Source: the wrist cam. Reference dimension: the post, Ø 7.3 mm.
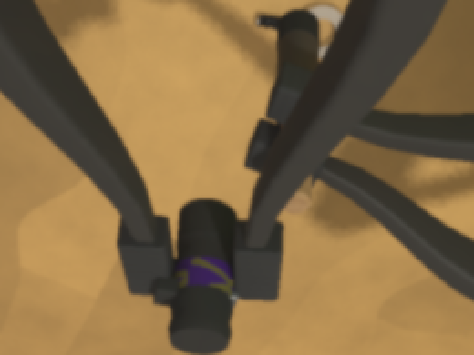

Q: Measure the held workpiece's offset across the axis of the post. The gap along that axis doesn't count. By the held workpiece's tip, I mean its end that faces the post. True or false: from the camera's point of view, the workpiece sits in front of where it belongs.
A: False
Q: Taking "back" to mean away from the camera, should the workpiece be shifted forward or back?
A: forward
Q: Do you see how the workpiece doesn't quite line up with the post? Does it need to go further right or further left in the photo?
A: It needs to go further right.
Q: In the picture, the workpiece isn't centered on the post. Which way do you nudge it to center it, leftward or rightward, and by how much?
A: Rightward, 19.4 mm
